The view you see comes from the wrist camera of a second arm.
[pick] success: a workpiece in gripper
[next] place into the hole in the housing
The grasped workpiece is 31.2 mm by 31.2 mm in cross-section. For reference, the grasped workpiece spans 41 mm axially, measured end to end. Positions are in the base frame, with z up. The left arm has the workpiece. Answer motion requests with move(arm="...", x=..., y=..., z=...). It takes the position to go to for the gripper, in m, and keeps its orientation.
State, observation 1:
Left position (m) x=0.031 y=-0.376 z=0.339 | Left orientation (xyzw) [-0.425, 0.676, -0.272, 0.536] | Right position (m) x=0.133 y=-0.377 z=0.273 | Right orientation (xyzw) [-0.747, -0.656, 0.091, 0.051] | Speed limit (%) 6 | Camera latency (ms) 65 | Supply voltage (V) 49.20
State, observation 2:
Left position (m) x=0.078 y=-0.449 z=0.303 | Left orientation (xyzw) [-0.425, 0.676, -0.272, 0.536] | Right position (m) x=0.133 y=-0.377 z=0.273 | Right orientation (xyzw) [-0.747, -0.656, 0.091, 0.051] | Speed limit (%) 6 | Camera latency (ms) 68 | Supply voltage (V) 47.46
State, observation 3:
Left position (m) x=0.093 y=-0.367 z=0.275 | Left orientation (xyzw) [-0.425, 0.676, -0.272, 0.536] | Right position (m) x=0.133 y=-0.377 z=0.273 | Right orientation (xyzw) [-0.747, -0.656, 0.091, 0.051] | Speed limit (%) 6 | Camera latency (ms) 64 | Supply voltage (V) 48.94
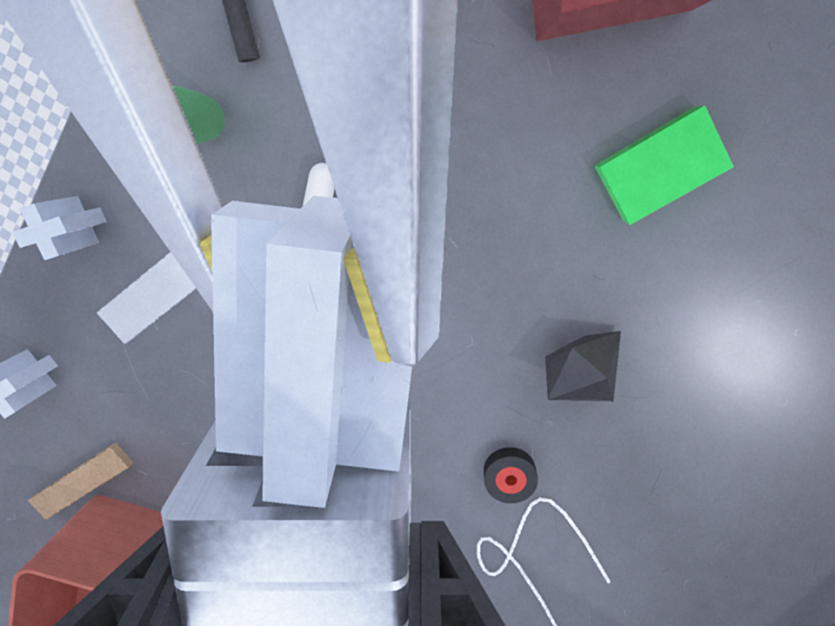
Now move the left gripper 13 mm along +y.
move(arm="left", x=0.093, y=-0.354, z=0.275)
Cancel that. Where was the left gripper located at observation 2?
x=0.078 y=-0.449 z=0.303
